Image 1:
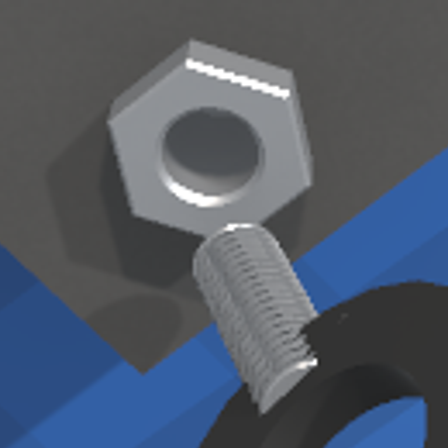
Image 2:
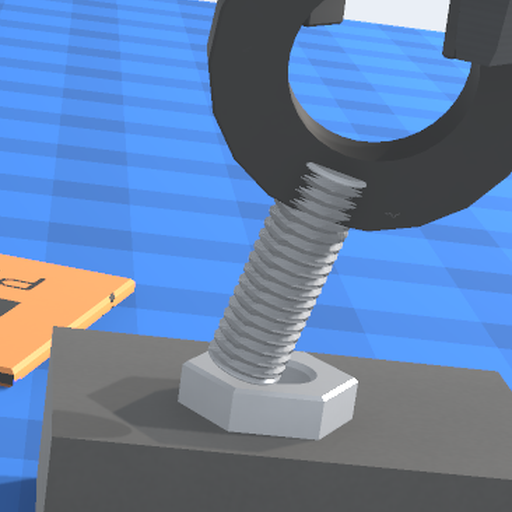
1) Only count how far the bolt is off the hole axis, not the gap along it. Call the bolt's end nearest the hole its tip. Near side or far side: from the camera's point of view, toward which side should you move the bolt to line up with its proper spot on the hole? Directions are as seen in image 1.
Near side
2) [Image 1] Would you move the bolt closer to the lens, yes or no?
Yes
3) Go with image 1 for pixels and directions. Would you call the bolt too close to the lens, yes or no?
No
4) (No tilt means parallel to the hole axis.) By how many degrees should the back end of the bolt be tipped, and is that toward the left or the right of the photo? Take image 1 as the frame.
17.4°, toward the left.
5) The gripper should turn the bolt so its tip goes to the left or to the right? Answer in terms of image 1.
So the tip goes to the right.
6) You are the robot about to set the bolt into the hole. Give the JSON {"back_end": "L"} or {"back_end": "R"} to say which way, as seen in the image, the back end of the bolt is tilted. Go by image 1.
{"back_end": "R"}
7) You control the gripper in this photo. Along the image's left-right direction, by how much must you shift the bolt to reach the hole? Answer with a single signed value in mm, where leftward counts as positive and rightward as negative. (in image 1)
+3 mm
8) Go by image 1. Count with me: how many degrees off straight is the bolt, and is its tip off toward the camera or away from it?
3.3 degrees, away from the camera.
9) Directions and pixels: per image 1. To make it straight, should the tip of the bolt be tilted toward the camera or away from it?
The tip should be tilted 3.3° toward the camera.
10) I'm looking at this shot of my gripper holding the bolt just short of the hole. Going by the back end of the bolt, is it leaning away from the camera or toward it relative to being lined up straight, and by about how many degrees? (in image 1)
Toward the camera, 3.3°
